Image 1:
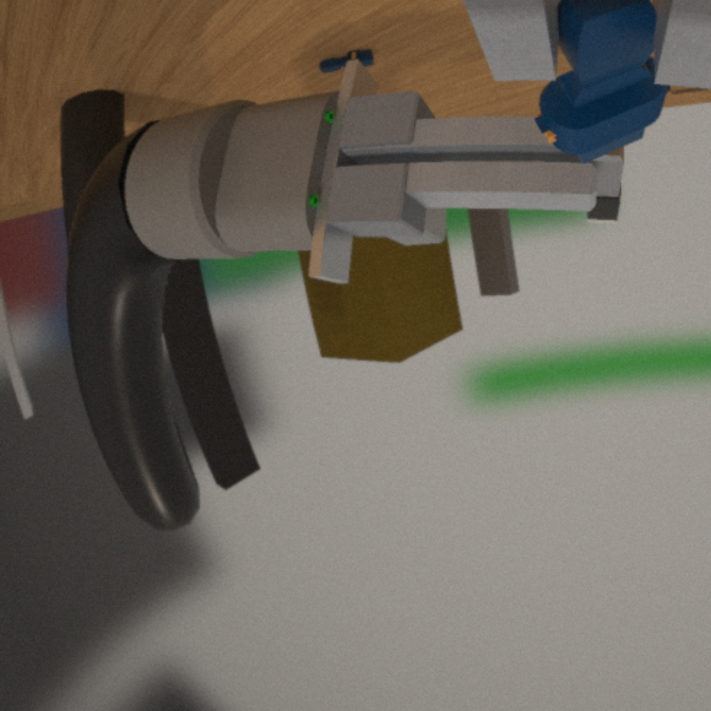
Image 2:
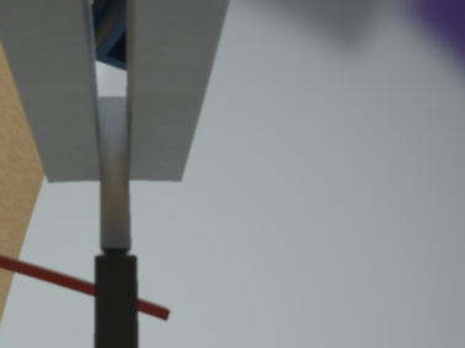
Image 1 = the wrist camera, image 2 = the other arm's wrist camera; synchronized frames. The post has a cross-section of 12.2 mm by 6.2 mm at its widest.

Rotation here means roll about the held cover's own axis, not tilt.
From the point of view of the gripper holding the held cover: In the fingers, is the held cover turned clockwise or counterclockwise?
counterclockwise

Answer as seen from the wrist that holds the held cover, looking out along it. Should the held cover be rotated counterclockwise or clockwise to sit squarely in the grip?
clockwise

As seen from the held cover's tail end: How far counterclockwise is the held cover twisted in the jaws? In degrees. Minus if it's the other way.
29

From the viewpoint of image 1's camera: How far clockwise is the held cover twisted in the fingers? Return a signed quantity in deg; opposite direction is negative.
-29
